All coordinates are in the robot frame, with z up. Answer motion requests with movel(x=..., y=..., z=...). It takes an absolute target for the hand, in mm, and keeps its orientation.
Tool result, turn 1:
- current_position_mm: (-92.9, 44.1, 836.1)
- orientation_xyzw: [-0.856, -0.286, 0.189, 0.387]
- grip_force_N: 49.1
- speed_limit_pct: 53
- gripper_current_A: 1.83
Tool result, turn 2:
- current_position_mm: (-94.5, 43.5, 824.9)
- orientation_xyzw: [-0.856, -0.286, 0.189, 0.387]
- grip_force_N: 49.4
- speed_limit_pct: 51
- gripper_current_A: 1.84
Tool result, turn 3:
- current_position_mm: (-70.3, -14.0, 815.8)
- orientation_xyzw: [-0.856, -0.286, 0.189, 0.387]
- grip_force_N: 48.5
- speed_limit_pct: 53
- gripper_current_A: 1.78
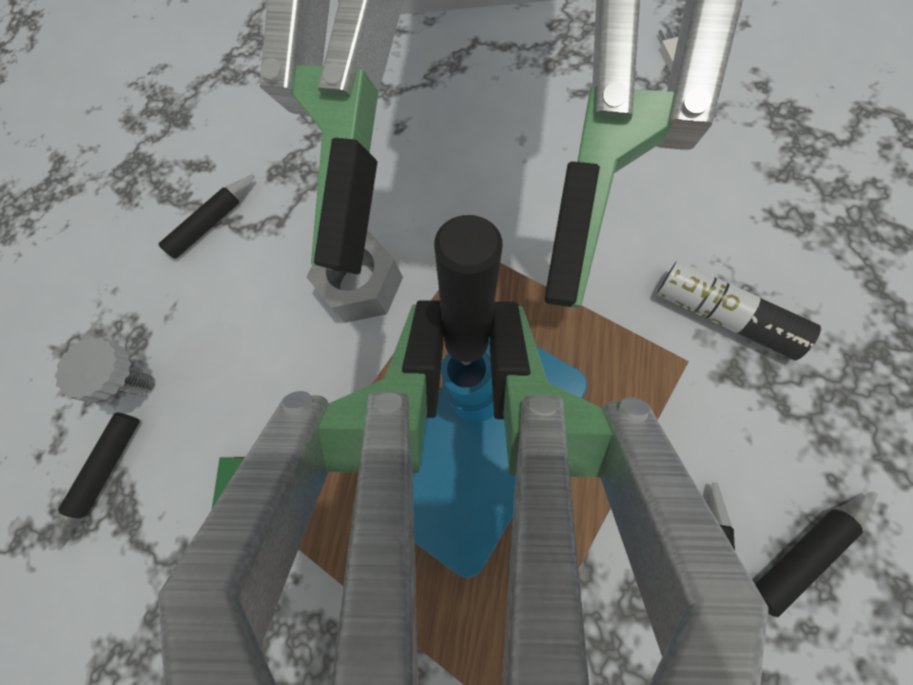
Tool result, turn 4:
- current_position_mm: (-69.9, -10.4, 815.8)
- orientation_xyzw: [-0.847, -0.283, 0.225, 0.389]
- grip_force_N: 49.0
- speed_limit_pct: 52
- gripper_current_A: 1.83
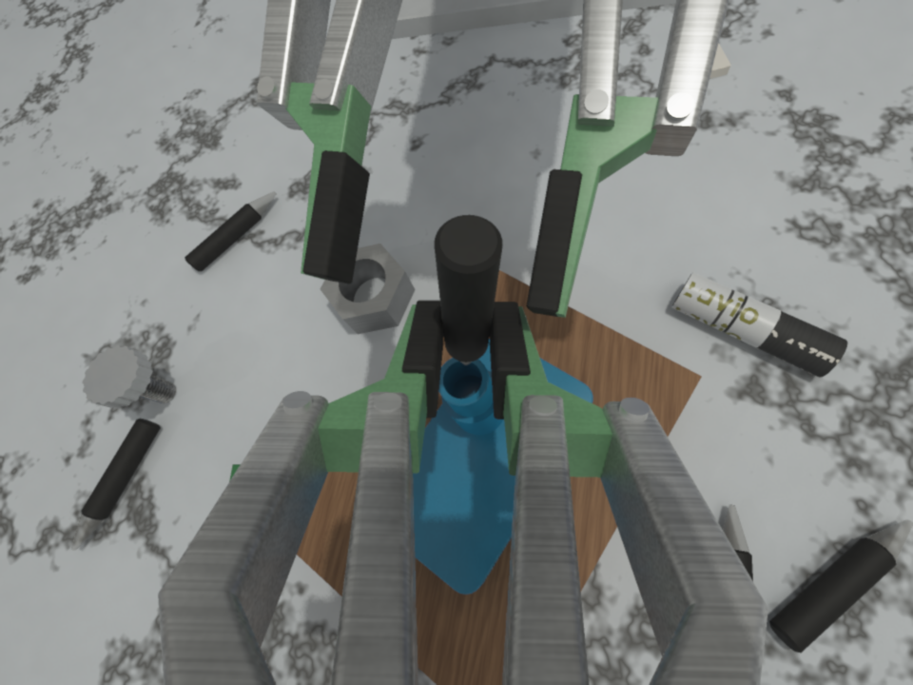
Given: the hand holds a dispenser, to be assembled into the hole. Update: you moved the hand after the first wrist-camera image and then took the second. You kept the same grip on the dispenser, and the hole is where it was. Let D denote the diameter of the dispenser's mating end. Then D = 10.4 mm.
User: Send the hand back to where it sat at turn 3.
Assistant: movel(x=-70.3, y=-14.0, z=815.8)

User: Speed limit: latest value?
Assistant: 52%
